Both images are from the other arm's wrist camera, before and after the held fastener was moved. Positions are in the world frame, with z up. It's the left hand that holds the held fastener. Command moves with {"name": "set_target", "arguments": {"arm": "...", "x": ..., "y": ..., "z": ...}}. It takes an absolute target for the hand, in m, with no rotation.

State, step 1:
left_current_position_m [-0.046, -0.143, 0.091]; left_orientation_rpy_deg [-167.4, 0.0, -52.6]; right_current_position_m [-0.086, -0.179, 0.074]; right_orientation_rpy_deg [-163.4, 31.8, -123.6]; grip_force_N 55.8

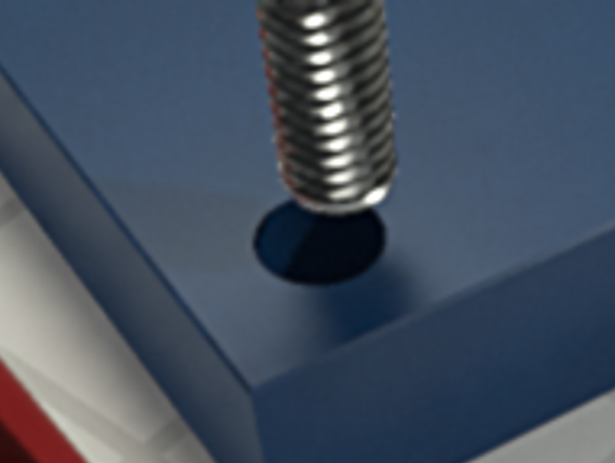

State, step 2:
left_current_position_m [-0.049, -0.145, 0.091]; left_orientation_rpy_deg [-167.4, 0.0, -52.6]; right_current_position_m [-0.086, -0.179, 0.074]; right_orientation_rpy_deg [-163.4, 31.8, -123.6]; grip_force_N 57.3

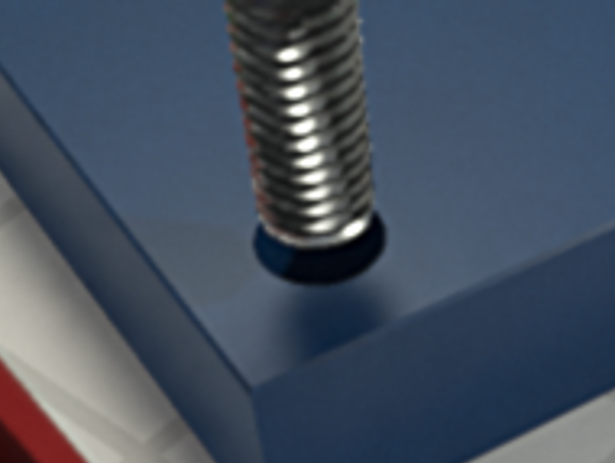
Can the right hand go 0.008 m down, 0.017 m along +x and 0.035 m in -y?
{"name": "set_target", "arguments": {"arm": "right", "x": -0.069, "y": -0.214, "z": 0.066}}
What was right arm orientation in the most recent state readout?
[-163.4, 31.8, -123.6]
